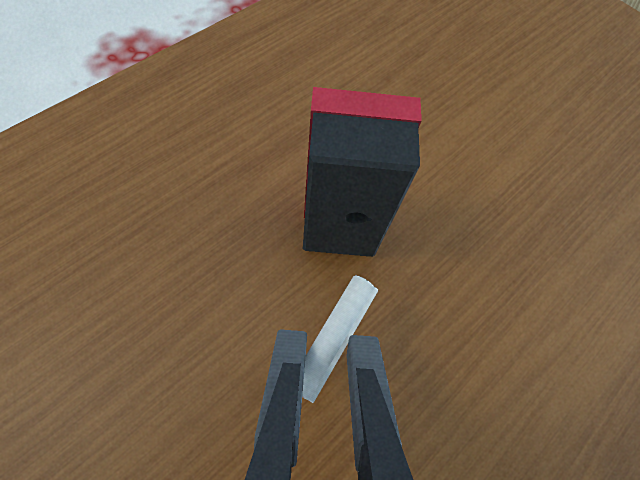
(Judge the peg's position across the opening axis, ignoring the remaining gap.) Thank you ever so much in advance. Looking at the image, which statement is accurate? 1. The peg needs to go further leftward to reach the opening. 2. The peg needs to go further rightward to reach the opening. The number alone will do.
1
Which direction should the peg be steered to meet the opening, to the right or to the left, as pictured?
It should be steered to the left.
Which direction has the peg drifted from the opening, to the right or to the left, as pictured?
It has drifted to the right.
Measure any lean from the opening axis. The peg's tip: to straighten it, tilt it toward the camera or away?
Away, by 4.6°.
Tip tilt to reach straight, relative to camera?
4.6° away from the camera.
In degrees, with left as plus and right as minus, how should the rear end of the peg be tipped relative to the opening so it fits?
-28.2°
